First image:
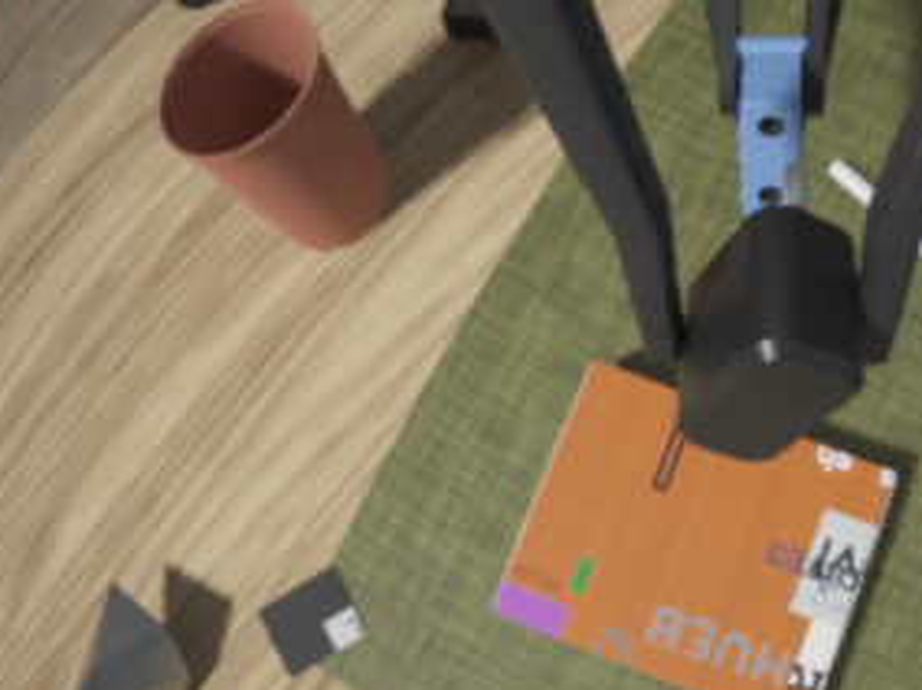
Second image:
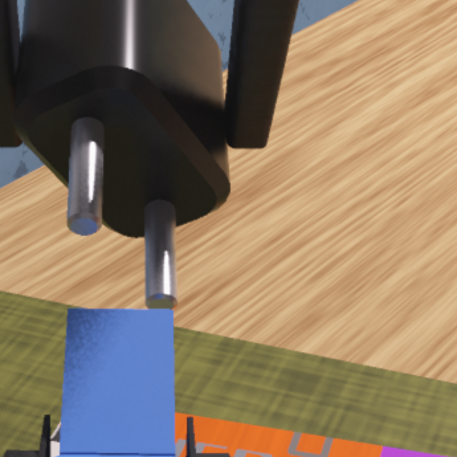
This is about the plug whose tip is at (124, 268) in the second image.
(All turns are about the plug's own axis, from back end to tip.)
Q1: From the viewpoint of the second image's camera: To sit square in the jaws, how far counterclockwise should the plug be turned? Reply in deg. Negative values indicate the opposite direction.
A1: -31.3
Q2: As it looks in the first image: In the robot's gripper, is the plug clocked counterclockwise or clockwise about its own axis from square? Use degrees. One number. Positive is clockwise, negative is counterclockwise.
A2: 31.3
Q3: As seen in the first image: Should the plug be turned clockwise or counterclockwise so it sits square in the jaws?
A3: counterclockwise
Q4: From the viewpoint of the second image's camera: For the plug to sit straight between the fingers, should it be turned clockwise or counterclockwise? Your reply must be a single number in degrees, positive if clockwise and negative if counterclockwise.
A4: 31.3
